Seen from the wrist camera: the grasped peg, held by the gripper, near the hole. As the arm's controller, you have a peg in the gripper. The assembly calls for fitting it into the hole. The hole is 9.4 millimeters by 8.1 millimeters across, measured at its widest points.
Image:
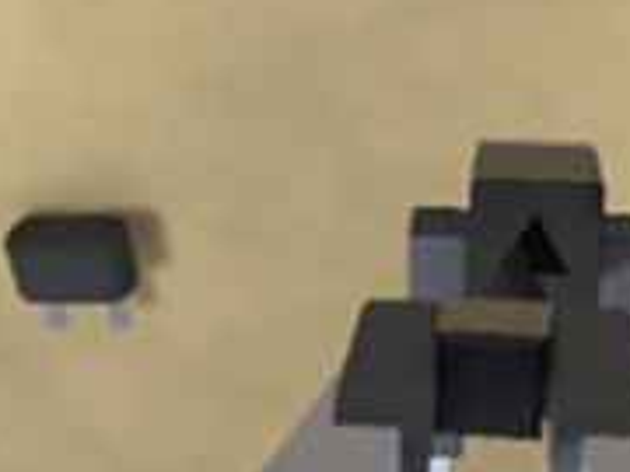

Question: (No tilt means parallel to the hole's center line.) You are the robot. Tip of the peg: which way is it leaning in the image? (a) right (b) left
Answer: a
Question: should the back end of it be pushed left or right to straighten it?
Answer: right
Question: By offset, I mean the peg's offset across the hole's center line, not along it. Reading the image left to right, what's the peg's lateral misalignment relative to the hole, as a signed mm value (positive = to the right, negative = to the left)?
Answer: -2 mm
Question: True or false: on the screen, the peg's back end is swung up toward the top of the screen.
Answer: True
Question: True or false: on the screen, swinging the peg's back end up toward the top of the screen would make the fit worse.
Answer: True
